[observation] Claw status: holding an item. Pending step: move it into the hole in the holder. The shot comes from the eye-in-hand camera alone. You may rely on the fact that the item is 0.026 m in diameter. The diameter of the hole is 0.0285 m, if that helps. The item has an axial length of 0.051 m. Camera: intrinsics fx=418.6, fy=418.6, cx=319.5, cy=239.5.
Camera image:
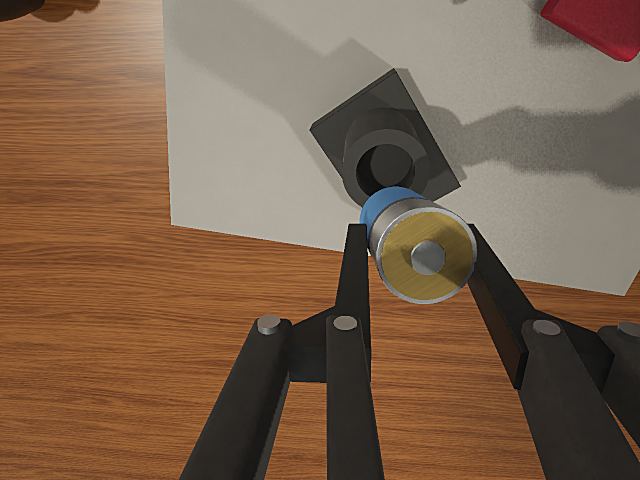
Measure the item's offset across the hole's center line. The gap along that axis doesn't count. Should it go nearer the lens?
Yes
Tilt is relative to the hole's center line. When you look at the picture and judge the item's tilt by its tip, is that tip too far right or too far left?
The tip is too far left.
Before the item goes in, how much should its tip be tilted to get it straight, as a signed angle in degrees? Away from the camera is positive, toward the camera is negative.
-13°
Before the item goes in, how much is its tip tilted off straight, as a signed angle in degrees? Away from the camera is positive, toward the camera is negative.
+13°
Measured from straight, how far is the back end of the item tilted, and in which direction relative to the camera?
13°, toward the camera
